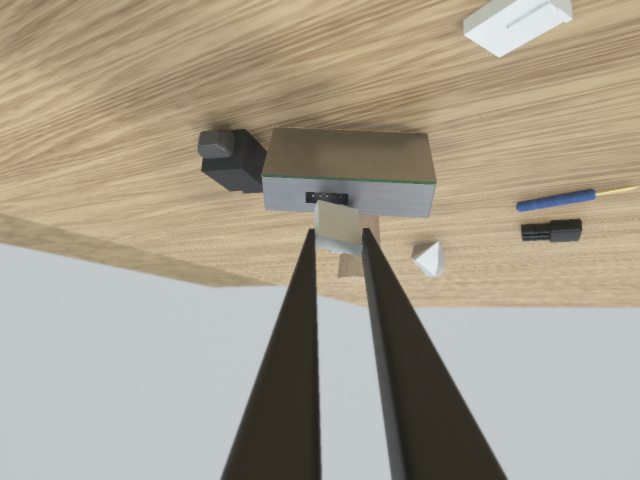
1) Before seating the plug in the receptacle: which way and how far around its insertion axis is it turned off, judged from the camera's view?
clockwise 17°
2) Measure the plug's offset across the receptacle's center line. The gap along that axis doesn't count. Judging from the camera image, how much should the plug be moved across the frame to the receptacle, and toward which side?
4 mm toward the left
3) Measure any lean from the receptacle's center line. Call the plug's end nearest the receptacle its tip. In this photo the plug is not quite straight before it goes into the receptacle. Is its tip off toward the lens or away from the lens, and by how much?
Away from the lens, 3°
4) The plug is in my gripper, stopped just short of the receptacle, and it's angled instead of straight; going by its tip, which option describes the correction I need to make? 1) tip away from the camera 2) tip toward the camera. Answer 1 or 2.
2
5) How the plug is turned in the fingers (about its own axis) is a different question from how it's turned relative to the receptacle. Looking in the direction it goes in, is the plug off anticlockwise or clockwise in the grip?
clockwise
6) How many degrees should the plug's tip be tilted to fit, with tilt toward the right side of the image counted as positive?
5°
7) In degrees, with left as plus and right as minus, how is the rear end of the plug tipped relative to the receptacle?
-5°
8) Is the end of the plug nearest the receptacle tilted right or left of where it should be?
left
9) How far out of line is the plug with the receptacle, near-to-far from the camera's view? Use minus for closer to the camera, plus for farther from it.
+3 mm
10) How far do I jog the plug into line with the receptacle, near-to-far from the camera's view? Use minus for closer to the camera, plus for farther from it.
-3 mm
